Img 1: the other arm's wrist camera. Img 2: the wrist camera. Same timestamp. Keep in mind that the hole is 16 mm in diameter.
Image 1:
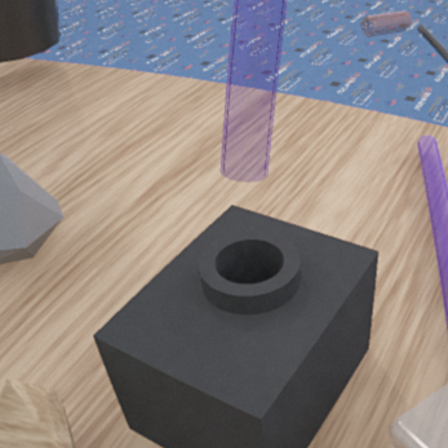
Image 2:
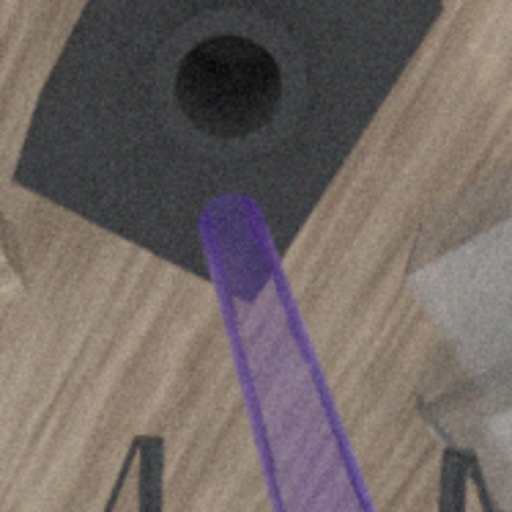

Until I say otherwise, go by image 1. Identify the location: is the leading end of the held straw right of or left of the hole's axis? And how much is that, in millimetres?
Right, 0.4 mm
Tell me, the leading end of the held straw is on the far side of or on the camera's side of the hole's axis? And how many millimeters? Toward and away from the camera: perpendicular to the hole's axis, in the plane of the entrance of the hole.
Camera's side, 8.4 mm
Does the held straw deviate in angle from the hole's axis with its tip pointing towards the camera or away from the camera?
Towards
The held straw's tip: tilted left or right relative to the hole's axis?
Left
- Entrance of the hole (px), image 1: (249, 260)
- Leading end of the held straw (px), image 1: (244, 172)
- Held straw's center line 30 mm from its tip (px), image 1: (259, 12)
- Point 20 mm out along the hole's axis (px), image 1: (243, 186)
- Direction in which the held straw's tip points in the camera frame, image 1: [-0.13, 0.85, 0.51]
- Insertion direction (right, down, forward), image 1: [0.00, 0.76, 0.64]
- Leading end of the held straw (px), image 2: (231, 225)
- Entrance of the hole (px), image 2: (228, 87)
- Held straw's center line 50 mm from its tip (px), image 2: (275, 362)
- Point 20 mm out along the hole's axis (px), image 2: (224, 142)
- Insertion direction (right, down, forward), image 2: [0.05, -0.58, 0.81]
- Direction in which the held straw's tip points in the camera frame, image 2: [-0.08, -0.45, 0.89]
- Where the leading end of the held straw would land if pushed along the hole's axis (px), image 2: (237, 140)
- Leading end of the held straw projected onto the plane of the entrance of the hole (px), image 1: (253, 285)
